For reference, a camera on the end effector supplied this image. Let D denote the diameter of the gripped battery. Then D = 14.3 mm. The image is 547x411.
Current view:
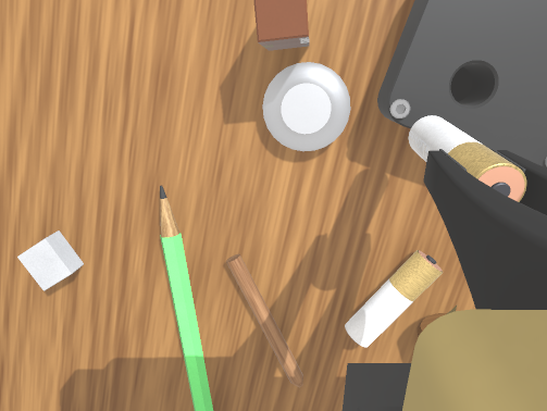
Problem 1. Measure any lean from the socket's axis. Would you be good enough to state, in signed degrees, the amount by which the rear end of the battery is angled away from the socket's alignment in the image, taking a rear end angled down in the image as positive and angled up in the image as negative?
+8.0°
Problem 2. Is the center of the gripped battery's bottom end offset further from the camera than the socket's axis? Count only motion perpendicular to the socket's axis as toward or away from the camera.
No
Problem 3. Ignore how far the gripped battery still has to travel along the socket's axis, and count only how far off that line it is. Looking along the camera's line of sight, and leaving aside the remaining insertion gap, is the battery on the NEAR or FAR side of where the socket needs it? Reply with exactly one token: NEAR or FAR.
NEAR
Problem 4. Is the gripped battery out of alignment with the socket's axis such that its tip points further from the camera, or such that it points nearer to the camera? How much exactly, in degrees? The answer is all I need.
8.1° nearer
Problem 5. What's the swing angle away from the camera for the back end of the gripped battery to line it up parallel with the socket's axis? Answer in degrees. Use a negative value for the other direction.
-8.1
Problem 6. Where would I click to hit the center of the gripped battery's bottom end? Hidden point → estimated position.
[428, 135]
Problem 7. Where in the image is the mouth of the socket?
[473, 84]
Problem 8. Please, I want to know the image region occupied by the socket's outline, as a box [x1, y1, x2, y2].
[451, 63, 495, 106]
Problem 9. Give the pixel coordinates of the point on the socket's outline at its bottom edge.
[466, 105]
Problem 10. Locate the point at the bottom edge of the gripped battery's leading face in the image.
[421, 153]
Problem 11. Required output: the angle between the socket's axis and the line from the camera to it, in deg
18.9
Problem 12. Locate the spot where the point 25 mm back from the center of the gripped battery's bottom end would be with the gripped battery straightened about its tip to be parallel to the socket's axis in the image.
[449, 144]
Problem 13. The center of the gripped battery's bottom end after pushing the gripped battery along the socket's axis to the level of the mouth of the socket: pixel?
[424, 133]
